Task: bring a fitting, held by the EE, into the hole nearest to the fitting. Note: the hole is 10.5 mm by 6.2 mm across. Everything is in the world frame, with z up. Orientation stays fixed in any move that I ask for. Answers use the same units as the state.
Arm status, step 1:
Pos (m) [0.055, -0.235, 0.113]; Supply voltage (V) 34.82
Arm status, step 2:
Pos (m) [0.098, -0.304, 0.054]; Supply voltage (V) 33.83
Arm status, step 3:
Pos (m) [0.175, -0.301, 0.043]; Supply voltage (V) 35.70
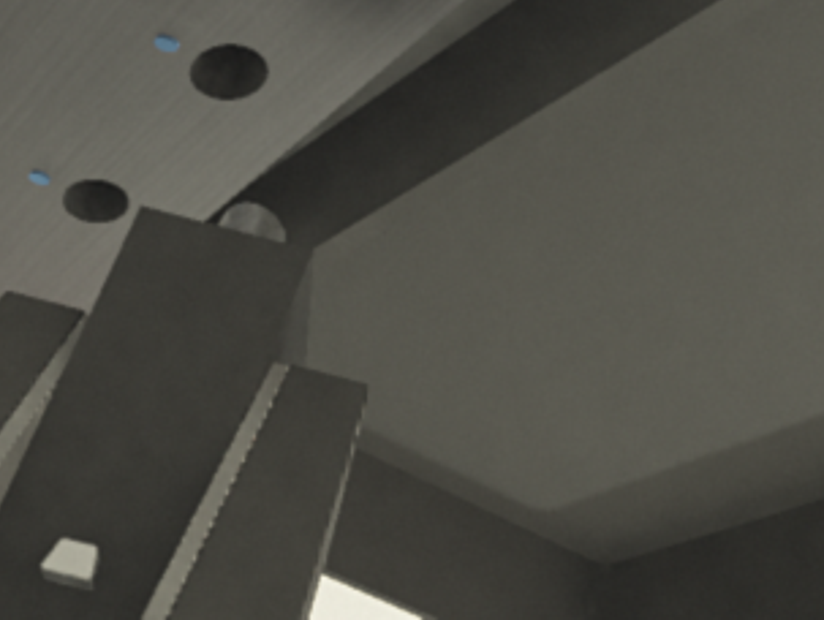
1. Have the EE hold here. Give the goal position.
[0.175, -0.301, 0.043]
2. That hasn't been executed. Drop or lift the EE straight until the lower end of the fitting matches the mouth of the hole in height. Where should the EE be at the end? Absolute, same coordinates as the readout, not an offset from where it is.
[0.175, -0.301, 0.032]
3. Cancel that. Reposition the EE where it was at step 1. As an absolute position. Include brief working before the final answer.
Now at [0.175, -0.301, 0.043]
Move by [-0.120, 0.066, 0.070]
x: 0.175 - 0.120 = 0.055
y: -0.301 + 0.066 = -0.235
z: 0.043 + 0.070 = 0.113
So: [0.055, -0.235, 0.113]
